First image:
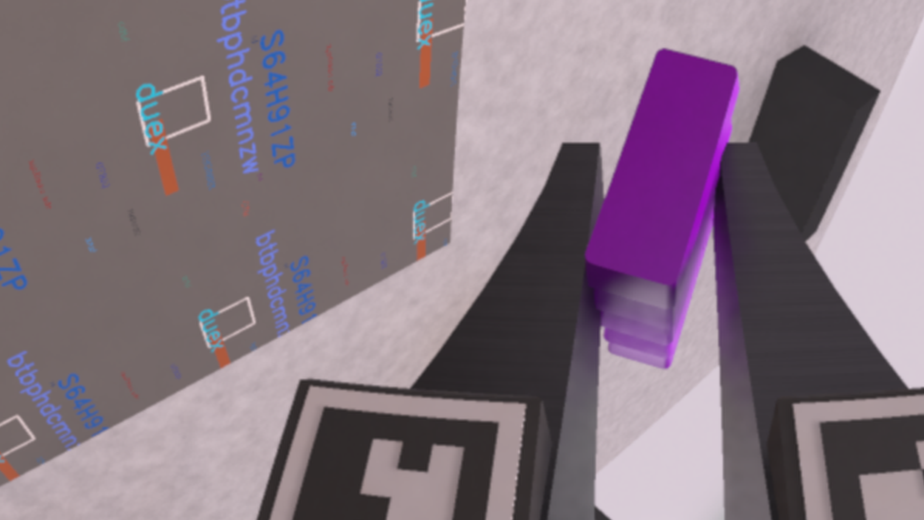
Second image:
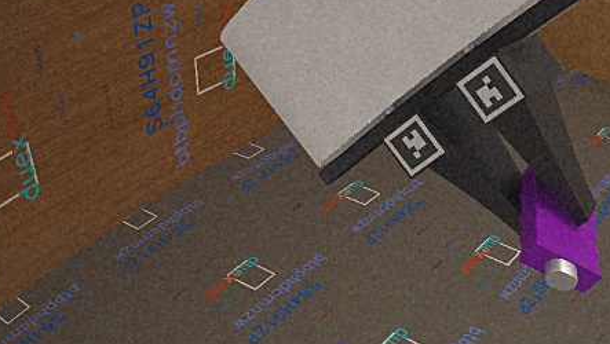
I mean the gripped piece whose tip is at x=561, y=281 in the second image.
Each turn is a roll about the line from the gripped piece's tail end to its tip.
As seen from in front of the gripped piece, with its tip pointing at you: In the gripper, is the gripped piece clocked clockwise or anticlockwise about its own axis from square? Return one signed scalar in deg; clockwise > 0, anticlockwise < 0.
-17

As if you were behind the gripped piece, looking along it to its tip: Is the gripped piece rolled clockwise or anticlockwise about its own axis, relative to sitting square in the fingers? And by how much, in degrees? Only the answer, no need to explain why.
17° clockwise

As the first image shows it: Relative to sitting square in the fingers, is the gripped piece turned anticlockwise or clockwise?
Clockwise

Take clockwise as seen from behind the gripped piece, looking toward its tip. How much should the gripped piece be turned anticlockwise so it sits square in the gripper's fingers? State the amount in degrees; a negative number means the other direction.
17
